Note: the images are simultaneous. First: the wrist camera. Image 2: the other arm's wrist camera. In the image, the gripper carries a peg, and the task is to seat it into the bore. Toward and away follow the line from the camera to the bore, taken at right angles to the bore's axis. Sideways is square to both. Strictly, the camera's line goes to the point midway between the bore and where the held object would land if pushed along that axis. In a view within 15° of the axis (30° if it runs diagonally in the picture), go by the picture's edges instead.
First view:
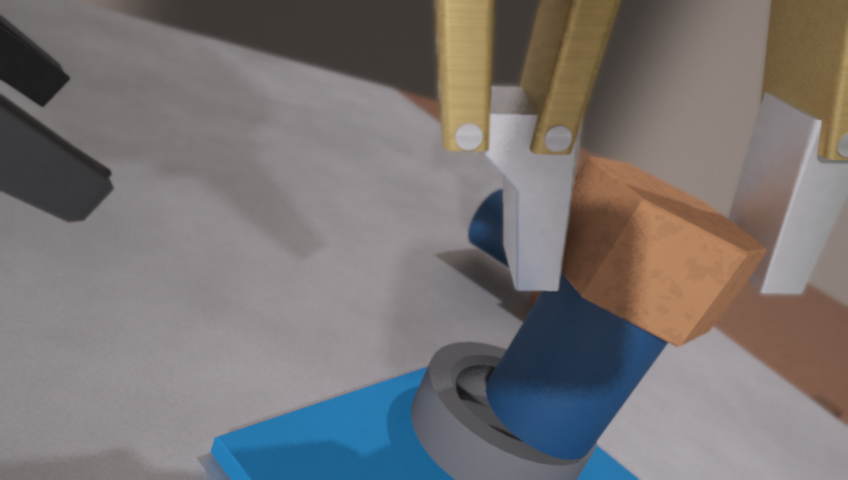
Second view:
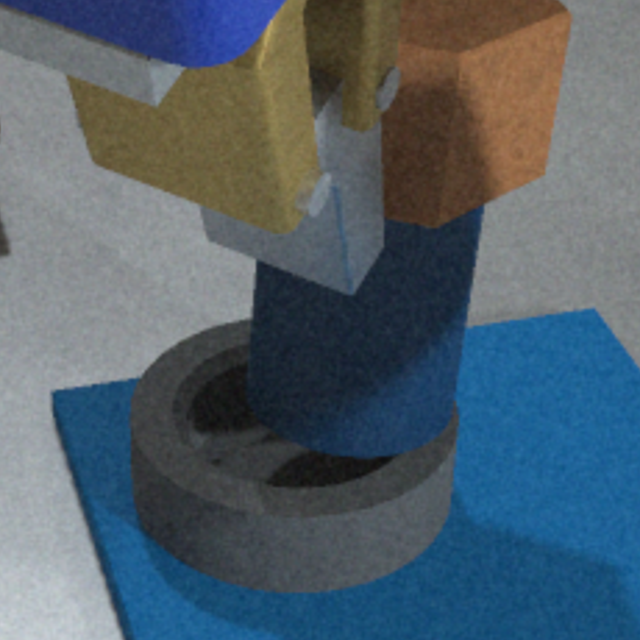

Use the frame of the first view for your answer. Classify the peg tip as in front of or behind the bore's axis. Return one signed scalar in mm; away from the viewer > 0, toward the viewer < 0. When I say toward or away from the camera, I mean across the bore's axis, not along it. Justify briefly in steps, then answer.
The first view: tip at (538, 413), bore at (513, 396)
The second view: tip at (349, 395), bore at (294, 409)
Let g be the gap along the axis, d the offset away from the first view's camera, and s the offset to the right in the first view
s ≈ 6.9 mm
In the first view it looks -0.5 mm out along the axis: 0.86 g + 0.5 d - 0.01 s = -0.5
In the second view it looks 7.2 mm across the axis (right is positive): -0.6 d + 0.8 s = 7.2
Solving: g = 1.1 mm, d = -2.8 mm
=> -2.8
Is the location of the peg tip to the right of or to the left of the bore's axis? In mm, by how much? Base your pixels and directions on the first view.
6.9 mm right
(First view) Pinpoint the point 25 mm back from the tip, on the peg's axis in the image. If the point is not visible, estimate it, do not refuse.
(593, 330)
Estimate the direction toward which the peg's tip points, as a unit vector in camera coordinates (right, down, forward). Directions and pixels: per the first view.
[-0.42, 0.83, 0.37]
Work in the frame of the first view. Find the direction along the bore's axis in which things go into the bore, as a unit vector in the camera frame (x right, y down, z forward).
[-0.35, 0.87, 0.36]
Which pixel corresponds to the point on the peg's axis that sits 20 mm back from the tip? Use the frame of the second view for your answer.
(364, 266)
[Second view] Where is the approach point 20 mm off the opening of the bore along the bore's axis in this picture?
(298, 284)
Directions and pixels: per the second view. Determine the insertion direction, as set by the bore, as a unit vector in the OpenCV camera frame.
[-0.02, 0.80, 0.60]
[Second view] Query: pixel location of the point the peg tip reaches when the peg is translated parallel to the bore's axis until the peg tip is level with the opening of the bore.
(348, 403)
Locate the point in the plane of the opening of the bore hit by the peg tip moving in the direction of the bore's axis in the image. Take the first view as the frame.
(536, 417)
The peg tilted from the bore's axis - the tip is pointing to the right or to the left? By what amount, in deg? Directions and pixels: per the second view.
3 degrees left
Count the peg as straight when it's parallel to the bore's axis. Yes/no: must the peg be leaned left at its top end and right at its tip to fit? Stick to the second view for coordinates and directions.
yes
